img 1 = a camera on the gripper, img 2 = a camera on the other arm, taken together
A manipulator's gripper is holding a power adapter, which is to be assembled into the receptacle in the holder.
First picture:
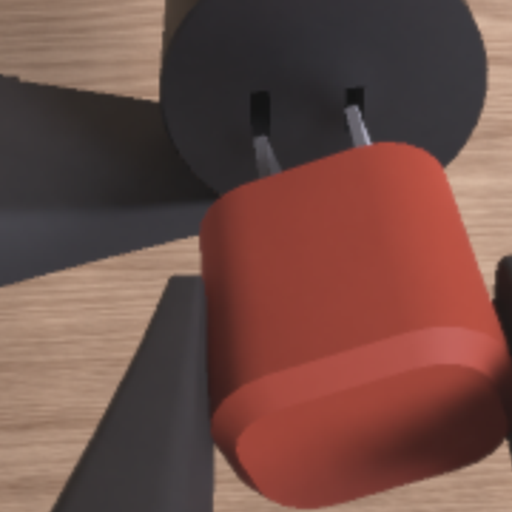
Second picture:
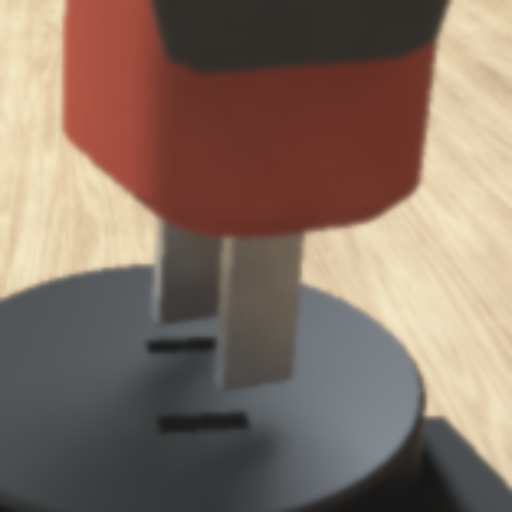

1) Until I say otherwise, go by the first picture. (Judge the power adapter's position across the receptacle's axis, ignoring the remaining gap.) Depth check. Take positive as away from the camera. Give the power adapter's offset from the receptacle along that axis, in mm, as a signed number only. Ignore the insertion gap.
+2.1
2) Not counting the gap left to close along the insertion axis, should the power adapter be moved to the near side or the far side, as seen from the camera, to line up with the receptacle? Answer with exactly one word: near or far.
near
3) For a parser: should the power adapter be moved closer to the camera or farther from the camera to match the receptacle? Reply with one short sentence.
It should be moved closer to the camera.
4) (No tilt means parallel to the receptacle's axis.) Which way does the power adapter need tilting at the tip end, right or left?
Right
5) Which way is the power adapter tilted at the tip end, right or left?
Left
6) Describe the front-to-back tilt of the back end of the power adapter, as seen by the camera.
Leaning away from the camera
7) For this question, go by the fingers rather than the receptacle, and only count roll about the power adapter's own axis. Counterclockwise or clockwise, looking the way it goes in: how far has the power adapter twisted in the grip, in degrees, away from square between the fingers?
counterclockwise, 17 degrees
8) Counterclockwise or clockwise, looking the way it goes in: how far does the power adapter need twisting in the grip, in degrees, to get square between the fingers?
clockwise, 17 degrees
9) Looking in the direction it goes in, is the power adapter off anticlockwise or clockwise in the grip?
anticlockwise
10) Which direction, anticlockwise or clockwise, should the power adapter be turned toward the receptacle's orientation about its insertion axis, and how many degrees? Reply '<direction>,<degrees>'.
clockwise,19
